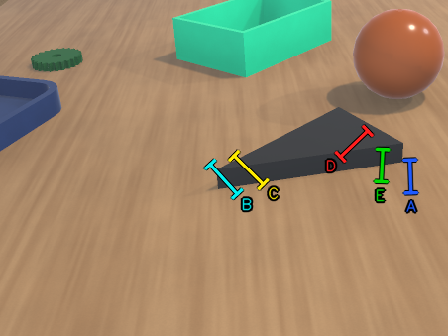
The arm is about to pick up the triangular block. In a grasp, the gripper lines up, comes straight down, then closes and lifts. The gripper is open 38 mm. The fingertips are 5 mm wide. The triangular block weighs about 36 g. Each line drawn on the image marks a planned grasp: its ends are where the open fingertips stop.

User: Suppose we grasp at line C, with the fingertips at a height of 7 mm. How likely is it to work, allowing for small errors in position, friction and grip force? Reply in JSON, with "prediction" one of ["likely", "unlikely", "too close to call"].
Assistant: {"prediction": "likely"}
